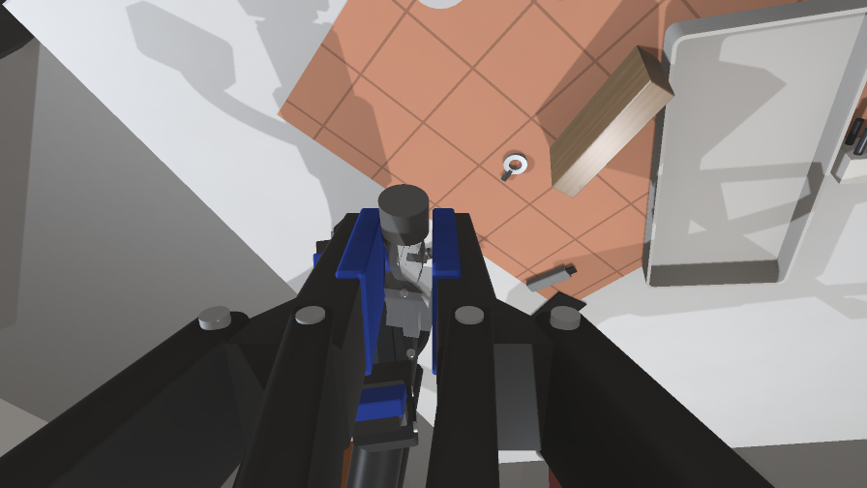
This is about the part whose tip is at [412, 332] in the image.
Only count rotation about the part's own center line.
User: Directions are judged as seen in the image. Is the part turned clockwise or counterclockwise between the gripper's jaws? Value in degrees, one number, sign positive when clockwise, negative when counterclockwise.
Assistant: 9

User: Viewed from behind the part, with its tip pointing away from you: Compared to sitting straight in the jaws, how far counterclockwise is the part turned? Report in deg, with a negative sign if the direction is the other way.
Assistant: -9
